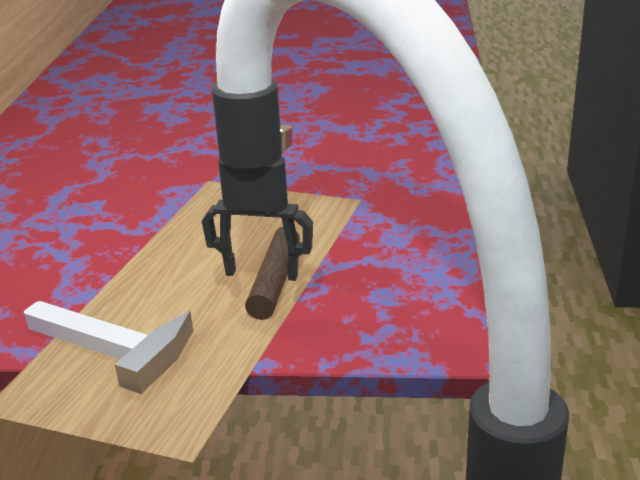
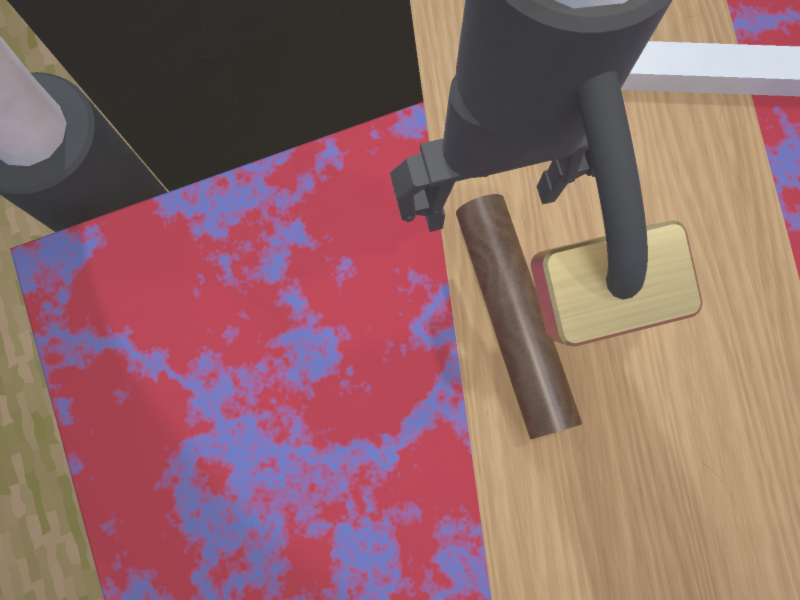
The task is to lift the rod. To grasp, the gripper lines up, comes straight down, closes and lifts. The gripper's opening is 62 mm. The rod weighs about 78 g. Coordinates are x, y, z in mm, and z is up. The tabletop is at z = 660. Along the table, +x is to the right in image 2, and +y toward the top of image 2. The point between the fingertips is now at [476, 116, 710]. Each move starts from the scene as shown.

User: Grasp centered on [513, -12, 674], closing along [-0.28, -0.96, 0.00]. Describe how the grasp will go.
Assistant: A finger hits the rod on the way in.

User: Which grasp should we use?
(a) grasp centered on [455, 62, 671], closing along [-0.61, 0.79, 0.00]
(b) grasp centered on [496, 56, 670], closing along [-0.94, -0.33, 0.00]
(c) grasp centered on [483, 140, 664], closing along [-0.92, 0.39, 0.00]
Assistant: (b)

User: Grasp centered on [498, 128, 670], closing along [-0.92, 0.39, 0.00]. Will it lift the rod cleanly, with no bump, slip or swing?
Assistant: No.

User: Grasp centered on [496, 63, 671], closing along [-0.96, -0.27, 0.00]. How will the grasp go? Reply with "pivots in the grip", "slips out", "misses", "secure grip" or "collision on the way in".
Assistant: secure grip

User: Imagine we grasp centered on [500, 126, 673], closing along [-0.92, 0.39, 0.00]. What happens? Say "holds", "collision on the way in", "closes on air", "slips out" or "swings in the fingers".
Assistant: slips out

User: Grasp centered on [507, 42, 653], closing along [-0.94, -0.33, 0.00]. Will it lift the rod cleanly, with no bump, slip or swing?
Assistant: No.

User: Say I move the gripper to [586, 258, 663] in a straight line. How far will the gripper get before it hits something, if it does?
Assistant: About 121 mm
